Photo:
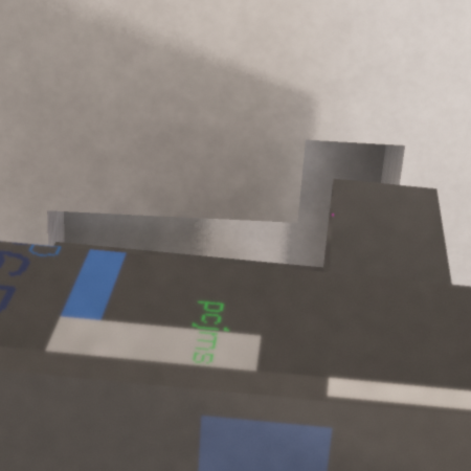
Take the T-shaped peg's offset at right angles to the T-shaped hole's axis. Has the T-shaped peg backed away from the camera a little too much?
No

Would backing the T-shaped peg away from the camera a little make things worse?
No

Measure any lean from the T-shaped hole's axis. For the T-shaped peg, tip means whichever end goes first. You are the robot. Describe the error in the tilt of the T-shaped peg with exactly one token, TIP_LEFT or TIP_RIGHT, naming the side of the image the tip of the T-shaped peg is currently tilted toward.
TIP_RIGHT

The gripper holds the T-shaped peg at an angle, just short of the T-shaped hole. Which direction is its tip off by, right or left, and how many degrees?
Right, 6 degrees

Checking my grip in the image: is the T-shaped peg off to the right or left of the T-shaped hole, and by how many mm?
Right, 1.9 mm

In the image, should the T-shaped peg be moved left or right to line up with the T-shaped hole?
Left

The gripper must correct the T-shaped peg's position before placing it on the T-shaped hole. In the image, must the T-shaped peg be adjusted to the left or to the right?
To the left
